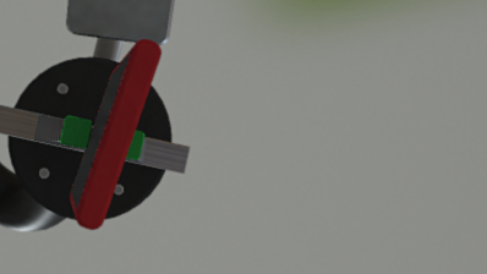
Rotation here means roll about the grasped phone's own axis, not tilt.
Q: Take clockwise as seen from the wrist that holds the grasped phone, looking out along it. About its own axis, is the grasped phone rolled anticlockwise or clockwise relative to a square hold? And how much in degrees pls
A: 7° anticlockwise
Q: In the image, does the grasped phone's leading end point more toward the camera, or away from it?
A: toward
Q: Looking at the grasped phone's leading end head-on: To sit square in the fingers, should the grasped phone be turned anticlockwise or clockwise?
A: anticlockwise
